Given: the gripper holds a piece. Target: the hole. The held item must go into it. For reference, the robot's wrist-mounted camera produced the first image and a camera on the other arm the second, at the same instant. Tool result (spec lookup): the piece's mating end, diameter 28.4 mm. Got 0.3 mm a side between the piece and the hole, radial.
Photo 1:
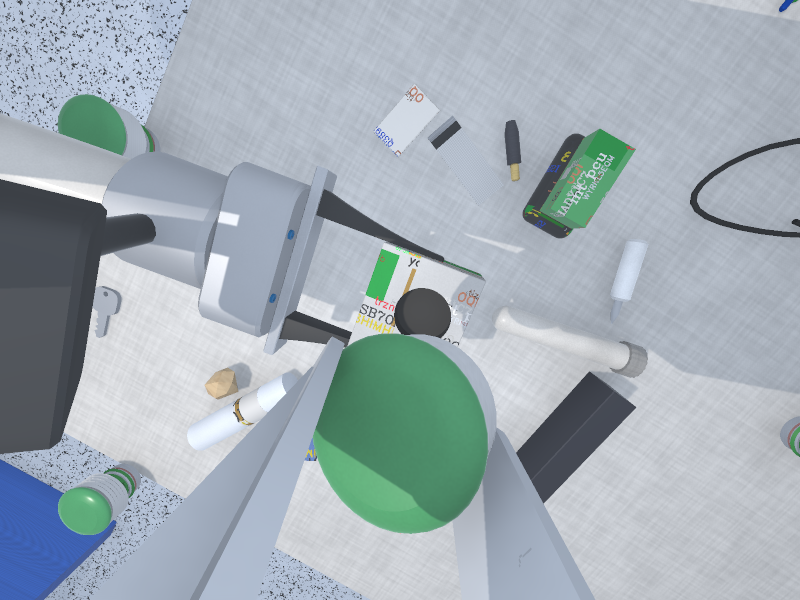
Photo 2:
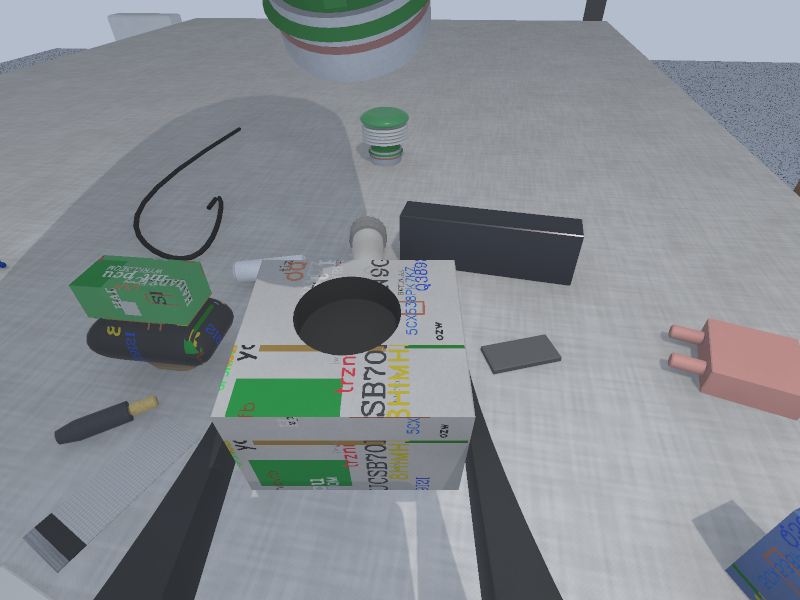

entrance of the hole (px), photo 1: [422, 316]
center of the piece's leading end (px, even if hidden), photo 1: [442, 394]
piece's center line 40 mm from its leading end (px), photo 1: [385, 432]
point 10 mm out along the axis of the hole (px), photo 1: [420, 320]
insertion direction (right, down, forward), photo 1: [0.16, -0.17, 0.97]
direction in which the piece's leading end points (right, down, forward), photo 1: [0.42, 0.05, 0.91]
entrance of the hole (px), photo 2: [347, 312]
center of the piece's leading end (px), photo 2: [358, 34]
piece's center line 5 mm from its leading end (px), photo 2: [353, 8]
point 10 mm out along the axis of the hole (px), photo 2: [344, 285]
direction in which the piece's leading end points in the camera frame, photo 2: [0.10, 0.43, 0.90]
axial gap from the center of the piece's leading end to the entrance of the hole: 62.4 mm
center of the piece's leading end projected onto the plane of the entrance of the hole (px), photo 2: [372, 273]
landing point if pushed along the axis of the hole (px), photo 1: [447, 338]
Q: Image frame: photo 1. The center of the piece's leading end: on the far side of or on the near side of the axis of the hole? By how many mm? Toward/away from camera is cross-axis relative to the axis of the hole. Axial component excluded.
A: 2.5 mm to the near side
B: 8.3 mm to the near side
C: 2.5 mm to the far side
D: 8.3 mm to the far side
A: D
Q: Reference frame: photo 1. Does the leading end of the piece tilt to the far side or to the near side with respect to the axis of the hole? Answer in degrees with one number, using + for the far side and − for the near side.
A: 9
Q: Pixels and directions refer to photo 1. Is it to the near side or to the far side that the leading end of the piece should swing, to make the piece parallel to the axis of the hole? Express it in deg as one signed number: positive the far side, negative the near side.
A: -9
